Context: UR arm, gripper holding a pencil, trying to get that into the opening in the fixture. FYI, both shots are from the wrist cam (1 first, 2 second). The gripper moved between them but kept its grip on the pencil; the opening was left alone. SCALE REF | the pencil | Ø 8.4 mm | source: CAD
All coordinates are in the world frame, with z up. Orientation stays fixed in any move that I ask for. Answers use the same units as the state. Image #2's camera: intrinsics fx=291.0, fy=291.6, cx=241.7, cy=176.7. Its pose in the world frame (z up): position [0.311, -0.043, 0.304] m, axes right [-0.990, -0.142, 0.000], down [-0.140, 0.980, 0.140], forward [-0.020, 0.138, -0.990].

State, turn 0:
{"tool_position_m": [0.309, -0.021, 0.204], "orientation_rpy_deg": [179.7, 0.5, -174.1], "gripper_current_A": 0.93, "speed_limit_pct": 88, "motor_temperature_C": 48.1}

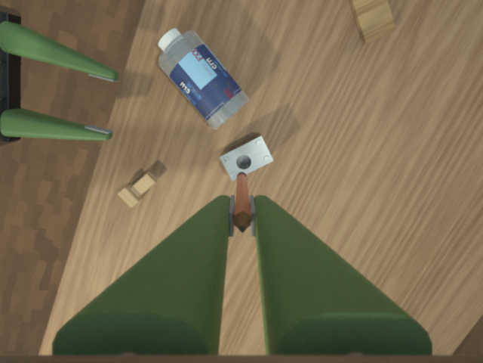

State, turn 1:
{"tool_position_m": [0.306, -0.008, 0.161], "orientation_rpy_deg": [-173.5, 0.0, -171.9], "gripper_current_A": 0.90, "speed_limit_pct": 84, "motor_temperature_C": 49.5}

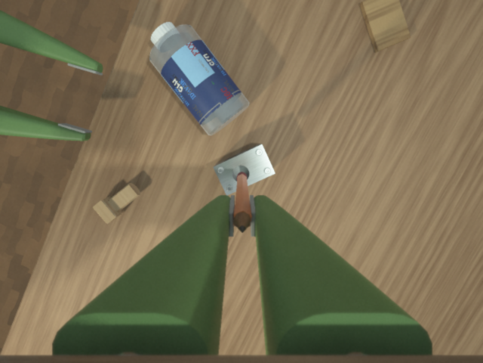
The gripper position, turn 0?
[0.309, -0.021, 0.204]
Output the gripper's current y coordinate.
-0.008
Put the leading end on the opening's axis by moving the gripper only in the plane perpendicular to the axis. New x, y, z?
[0.307, -0.007, 0.161]
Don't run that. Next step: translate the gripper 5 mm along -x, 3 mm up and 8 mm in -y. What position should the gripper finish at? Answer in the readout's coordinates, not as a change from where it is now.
[0.301, -0.016, 0.164]
